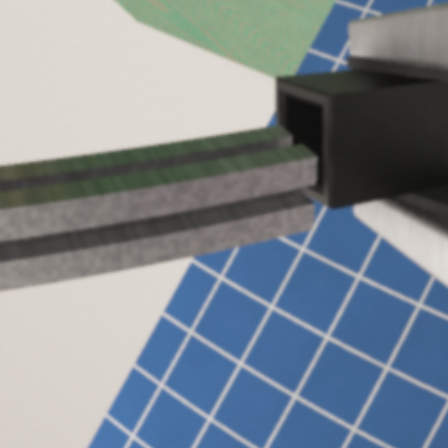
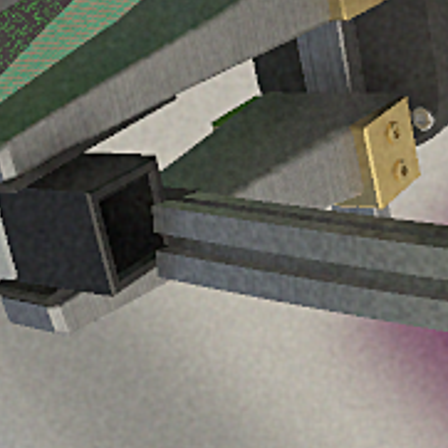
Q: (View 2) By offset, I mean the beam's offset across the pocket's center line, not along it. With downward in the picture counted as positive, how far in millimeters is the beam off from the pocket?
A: +0.7 mm
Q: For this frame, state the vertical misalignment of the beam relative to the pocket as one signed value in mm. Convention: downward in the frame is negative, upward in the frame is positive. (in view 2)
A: -0.7 mm
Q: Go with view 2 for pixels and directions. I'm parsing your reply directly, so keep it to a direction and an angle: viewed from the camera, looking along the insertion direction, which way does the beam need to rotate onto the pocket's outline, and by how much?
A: counterclockwise 11°
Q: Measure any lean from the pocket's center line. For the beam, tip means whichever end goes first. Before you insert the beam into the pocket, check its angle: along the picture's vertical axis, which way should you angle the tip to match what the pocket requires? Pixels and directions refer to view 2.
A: Down
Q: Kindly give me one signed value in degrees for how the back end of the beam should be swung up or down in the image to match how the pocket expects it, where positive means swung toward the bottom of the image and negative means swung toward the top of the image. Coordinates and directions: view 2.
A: -3°
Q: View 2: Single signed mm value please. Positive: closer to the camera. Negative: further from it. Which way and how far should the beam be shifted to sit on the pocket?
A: 5.6
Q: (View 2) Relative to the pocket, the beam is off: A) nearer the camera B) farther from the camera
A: B
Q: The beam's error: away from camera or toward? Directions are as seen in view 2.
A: Away from the camera.
